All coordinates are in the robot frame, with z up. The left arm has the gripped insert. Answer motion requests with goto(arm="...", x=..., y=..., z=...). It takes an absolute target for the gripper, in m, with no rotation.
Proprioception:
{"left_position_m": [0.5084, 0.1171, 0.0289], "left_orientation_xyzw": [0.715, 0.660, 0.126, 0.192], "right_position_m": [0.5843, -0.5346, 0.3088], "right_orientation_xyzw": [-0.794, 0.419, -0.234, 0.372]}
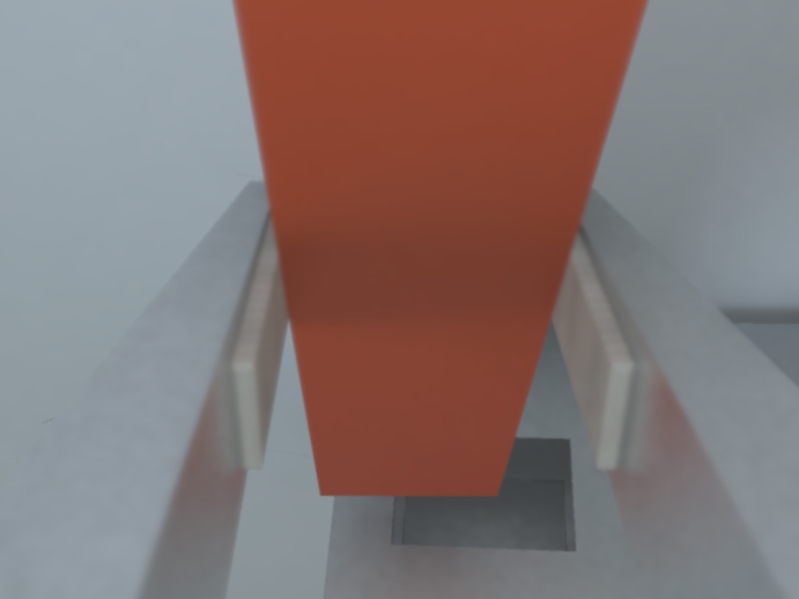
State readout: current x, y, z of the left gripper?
[0.5084, 0.1171, 0.0289]

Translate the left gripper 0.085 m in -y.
goto(arm="left", x=0.5084, y=0.0321, z=0.0289)
